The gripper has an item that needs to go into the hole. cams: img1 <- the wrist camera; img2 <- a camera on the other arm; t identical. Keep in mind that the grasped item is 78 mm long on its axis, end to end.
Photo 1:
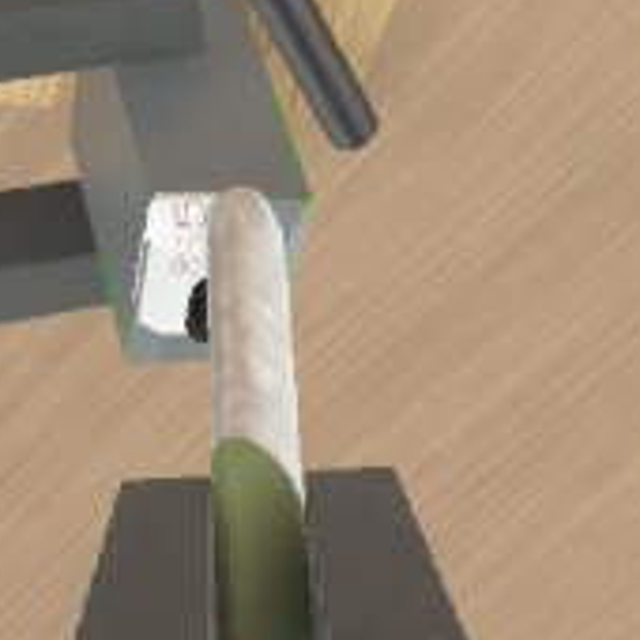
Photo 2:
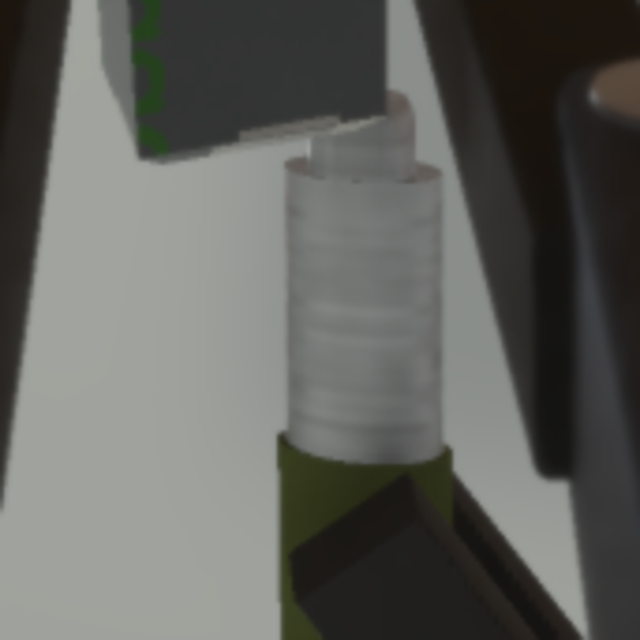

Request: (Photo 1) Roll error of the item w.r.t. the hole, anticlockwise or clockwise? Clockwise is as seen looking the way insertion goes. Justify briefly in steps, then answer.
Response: Across its leading end, its midline runs from x=217, y=225 to x=271, y=211
Matched to the hole, that would run from x=216, y=215 to x=272, y=221
So it's rolled about 27° anticlockwise
Answer: Anticlockwise
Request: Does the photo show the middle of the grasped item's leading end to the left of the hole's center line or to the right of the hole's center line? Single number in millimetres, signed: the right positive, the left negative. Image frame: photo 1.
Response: 3.9
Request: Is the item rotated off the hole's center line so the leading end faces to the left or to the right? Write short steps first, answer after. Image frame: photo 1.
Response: Leading end at x=244, y=218
30 mm back along its center line: x=261, y=534
If it were straight, that would be at x=339, y=516
The difference has a component of 80.4 px to the left
At about 15.03 px/mm, that's 80.4 / 15.03 = 5.3 mm
Its rear end leans asin(5.3 / 30) = 10° that way, so its leading end points to the right
Answer: Right
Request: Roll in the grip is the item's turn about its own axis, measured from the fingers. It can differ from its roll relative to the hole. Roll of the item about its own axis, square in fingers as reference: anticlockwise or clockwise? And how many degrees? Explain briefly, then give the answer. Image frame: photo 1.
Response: Across its leading end, its midline runs from x=217, y=225 to x=271, y=211
Square in the fingers, that would run from x=215, y=220 to x=272, y=217
So it's rolled about 16° anticlockwise
Answer: Anticlockwise, 16°
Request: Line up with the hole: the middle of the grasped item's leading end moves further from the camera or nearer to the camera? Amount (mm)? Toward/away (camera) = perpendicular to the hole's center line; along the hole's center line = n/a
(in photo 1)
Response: Further, 8.8 mm
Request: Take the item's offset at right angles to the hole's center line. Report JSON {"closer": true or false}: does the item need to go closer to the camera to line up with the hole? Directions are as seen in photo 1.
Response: {"closer": false}
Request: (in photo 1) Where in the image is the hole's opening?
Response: x=218, y=307
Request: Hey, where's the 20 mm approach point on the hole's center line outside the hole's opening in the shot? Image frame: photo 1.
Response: x=274, y=495
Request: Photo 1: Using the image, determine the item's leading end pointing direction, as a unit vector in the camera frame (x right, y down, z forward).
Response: [-0.05, -0.80, 0.60]
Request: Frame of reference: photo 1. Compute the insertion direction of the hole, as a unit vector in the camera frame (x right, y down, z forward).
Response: [-0.23, -0.76, 0.61]
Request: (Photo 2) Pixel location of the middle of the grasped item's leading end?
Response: x=362, y=98
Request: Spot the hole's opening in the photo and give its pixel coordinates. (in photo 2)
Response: x=232, y=117
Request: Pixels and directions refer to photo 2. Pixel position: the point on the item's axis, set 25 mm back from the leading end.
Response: x=364, y=423
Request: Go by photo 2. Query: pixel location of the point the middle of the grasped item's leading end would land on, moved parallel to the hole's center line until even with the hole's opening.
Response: x=362, y=91
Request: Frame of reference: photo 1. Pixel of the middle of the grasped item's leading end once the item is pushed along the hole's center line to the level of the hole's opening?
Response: x=242, y=213
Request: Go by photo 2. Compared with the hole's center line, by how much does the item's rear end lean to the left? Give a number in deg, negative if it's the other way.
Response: 1
